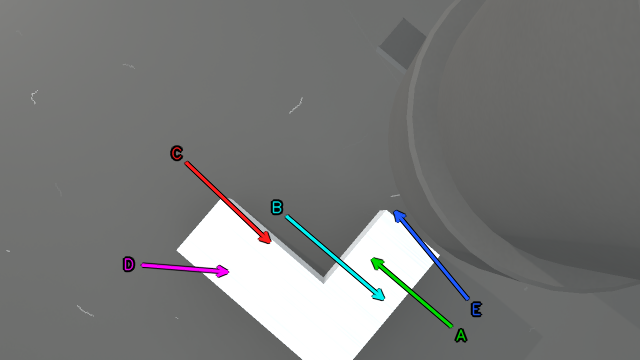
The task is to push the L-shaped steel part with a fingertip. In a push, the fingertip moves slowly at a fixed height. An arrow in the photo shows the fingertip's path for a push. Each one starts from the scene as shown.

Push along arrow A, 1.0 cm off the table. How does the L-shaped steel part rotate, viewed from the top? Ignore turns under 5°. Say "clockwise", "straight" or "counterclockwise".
counterclockwise

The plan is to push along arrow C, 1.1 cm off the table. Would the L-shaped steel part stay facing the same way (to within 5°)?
Yes.
